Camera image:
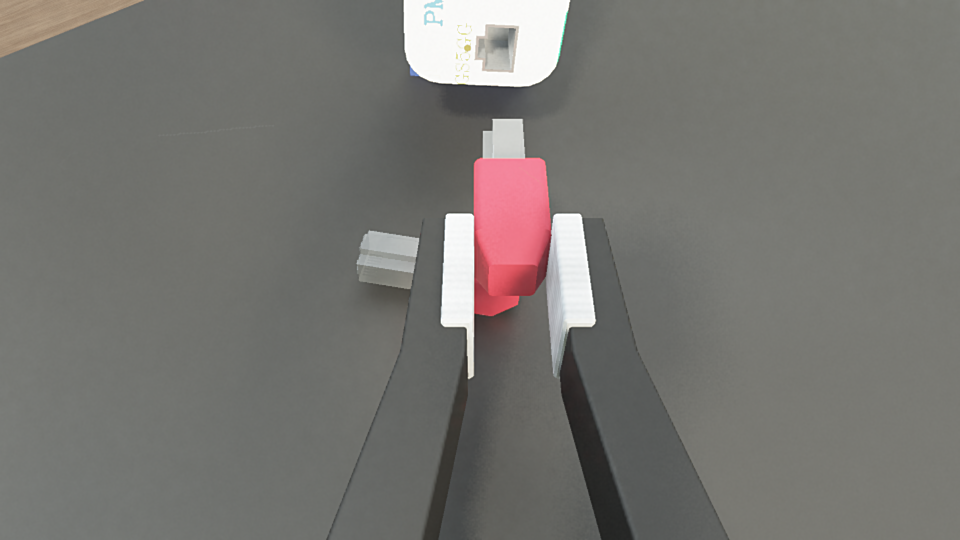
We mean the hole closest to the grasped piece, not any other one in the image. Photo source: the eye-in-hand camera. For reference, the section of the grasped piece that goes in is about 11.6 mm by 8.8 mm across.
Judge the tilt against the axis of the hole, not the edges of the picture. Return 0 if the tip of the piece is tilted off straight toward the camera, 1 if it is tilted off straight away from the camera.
0
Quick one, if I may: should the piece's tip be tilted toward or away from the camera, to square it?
Away
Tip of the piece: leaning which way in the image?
Right
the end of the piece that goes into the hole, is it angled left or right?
right
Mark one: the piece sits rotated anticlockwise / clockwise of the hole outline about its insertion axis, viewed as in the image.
anticlockwise
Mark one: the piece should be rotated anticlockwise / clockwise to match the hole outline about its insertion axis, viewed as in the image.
clockwise
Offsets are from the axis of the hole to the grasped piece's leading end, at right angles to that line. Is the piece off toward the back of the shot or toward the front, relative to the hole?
Toward the back
